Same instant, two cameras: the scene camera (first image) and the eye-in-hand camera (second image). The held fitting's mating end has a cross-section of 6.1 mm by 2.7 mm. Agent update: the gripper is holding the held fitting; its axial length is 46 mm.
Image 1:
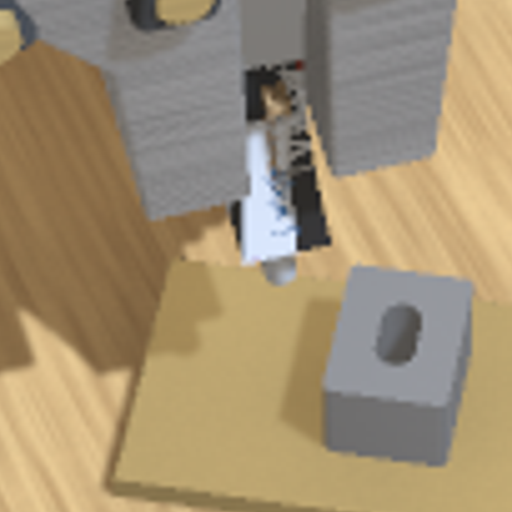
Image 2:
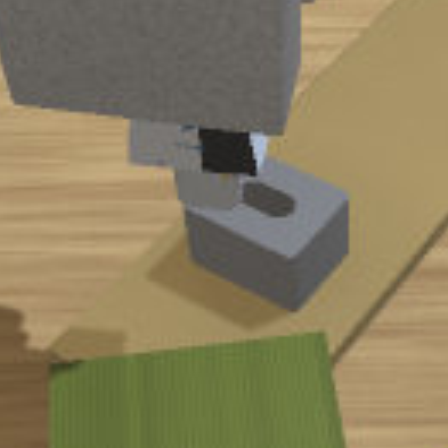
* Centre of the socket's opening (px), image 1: (398, 334)
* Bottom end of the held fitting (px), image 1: (275, 260)
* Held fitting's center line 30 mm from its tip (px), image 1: (258, 30)
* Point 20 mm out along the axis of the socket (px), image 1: (398, 187)
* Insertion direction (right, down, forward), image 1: [0.01, 0.59, 0.81]
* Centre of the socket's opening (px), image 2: (265, 199)
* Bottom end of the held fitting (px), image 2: (209, 198)
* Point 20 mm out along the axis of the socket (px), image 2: (254, 50)
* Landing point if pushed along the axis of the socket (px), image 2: (218, 268)
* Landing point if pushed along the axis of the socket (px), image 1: (277, 332)
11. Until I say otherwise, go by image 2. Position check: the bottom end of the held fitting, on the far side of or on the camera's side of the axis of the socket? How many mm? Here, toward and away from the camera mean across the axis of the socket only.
Camera's side, 9.1 mm
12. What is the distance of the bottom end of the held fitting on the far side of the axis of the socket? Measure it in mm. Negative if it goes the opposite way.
-9.1
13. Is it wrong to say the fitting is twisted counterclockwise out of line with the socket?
No
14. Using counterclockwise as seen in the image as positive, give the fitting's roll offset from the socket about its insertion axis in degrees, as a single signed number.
25.3
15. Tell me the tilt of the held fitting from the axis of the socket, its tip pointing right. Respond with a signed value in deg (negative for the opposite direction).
0.0
